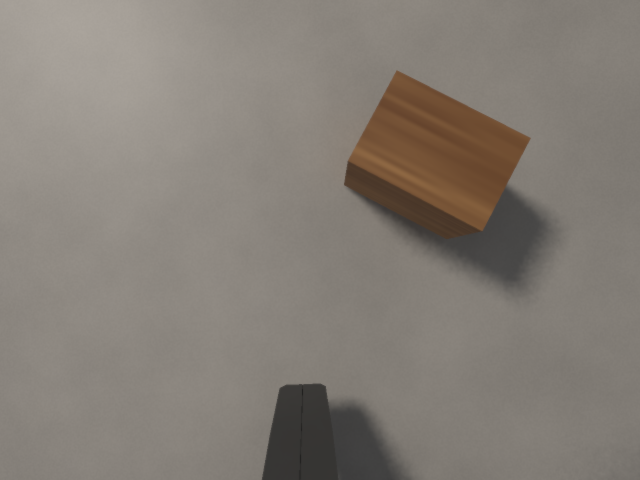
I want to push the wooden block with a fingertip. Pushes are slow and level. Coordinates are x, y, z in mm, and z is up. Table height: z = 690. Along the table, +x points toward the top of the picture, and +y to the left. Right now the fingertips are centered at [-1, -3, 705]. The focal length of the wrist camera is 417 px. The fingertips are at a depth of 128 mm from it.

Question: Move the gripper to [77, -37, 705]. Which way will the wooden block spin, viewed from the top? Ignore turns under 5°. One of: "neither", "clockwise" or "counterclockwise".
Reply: clockwise
